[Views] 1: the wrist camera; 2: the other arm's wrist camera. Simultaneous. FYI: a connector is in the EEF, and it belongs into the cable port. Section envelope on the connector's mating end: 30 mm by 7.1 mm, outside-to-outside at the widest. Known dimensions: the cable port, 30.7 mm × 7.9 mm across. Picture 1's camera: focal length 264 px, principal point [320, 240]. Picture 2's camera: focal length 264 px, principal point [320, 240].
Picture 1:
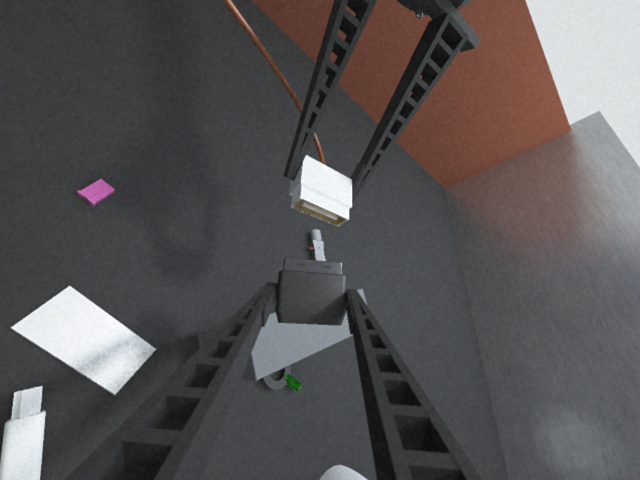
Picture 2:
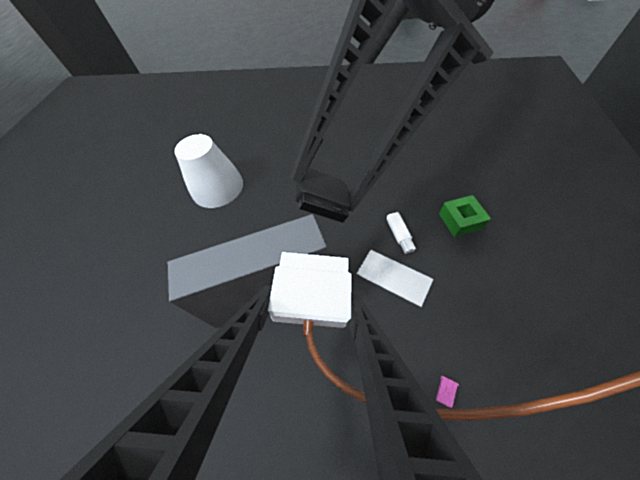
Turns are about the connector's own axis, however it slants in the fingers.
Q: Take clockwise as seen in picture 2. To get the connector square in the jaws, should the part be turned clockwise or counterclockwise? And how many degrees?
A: 9° clockwise
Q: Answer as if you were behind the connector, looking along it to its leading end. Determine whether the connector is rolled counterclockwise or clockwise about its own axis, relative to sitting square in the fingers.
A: Clockwise
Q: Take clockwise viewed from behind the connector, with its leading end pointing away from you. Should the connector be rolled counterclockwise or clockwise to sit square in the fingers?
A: Counterclockwise
